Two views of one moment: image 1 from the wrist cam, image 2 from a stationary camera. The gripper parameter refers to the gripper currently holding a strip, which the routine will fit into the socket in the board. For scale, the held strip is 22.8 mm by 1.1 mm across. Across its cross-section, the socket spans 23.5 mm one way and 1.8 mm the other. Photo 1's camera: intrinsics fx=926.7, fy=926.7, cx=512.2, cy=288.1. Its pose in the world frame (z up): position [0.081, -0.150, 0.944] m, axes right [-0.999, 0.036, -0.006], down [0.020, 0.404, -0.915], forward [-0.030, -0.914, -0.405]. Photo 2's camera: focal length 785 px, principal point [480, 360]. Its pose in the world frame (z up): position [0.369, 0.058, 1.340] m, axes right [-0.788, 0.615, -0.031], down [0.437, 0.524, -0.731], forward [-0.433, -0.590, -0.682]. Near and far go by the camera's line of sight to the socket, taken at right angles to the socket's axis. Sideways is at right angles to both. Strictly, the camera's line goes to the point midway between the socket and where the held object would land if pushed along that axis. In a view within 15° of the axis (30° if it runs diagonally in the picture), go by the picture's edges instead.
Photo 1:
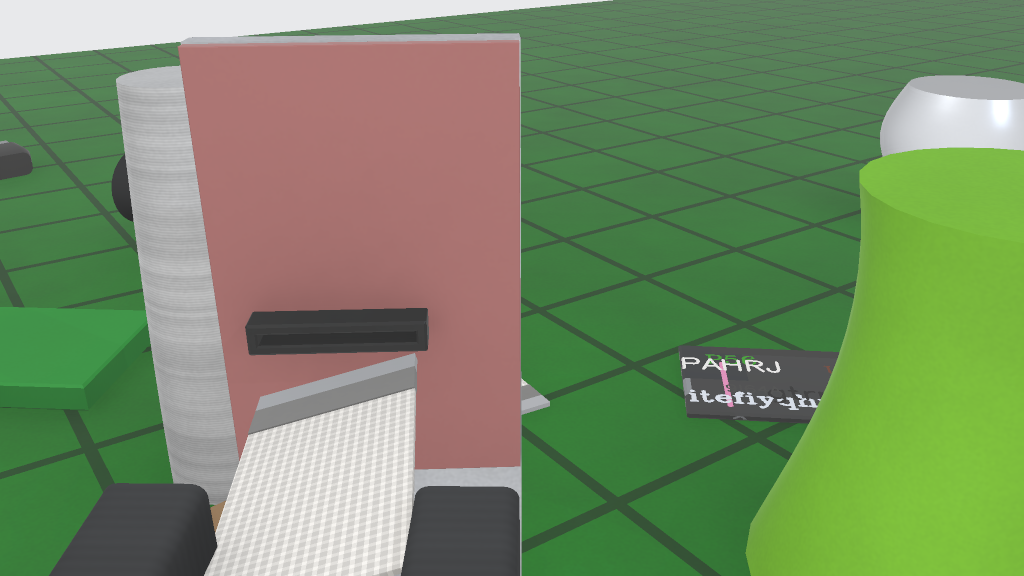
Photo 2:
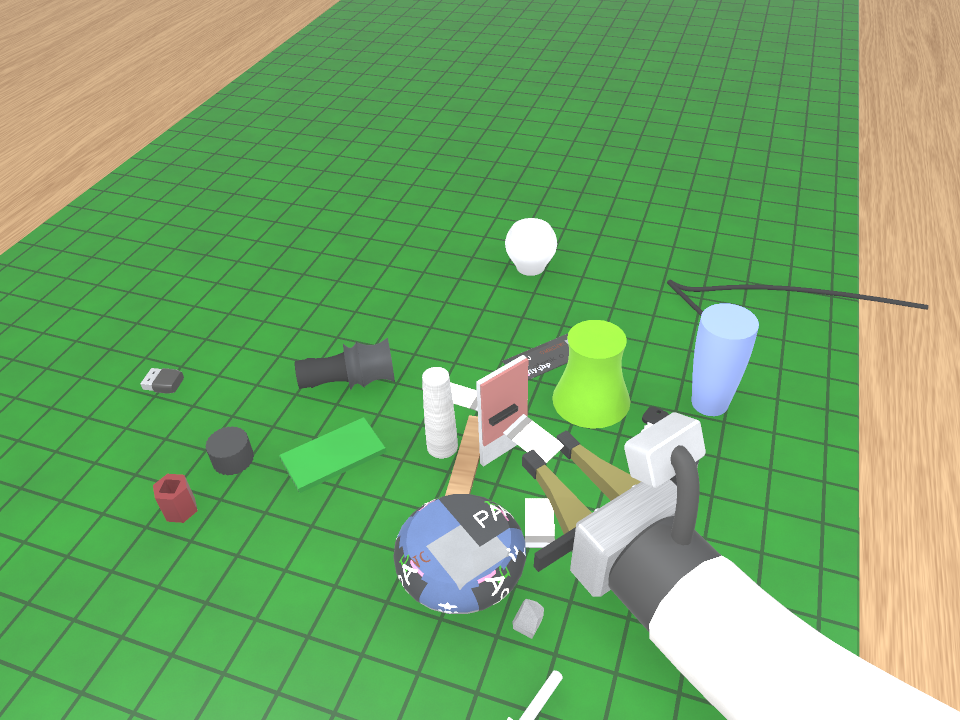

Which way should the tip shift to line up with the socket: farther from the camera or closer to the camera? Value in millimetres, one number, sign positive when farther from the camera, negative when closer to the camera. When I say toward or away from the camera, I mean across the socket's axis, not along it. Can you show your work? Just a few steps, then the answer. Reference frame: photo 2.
Photo 2: tip at [513, 423], socket at [505, 416]
Photo 1: tip at [338, 378], socket at [337, 339]
Let g be the gap along the axis, d the offset away from photo 2's camera, and s the offset downward in photo 2
s ≈ 0.1 mm
In photo 2 it looks 8.1 mm out along the axis: 0.85 g + 0.53 d = 8.1
In photo 1 it looks 1.7 mm across the axis (right is positive): 0.76 d - 0.65 s = 1.7
Solving: g = 8.1 mm, d = 2.3 mm
Final answer: -2.3
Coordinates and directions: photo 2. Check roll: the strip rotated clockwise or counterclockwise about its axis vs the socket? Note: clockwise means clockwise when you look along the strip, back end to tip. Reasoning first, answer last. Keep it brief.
Across its tip, its midline runs from [503, 433] to [523, 414]
Matched to the socket, that would run from [502, 430] to [523, 416]
So it's rolled about 15° counterclockwise
Final answer: Counterclockwise
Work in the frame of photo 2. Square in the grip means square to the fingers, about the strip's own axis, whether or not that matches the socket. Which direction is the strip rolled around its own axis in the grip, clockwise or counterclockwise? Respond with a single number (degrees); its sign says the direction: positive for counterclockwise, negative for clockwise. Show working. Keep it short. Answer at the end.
Across its tip, its midline runs from [503, 433] to [523, 414]
Square in the fingers, that would run from [502, 430] to [523, 416]
So it's rolled about 15° counterclockwise
Final answer: +15
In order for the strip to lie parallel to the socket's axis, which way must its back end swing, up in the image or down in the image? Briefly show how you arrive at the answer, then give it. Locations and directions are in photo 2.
Tip at [513, 423]
30 mm back along its center line: [539, 444]
If it were straight, that would be at [538, 445]
The difference has a component of 2.1 px up in the image
At about 1.3 px/mm, that's 2.1 / 1.3 = 1.6 mm
Its back end leans asin(1.6 / 30) = 3° that way, so its tip points down in the image
Final answer: Down
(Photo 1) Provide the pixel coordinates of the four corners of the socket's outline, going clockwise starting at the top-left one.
[256, 335], [415, 332], [416, 342], [258, 346]
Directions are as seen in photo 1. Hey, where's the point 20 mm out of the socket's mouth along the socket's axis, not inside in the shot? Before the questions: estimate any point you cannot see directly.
[316, 409]
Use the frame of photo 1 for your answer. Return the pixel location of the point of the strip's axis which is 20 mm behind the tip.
[324, 454]
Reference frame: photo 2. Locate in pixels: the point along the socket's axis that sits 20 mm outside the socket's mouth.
[522, 431]
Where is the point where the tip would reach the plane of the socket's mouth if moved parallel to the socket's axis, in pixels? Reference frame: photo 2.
[506, 417]
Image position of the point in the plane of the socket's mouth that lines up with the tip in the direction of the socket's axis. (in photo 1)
[345, 351]
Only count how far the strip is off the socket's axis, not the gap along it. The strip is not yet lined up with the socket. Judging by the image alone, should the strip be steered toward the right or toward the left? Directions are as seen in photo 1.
Toward the left
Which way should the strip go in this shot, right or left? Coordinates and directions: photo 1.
It should go left.
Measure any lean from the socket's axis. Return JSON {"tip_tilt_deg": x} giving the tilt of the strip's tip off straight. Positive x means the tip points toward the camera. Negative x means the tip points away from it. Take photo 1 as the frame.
{"tip_tilt_deg": -2}
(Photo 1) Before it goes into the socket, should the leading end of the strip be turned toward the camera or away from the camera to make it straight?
toward
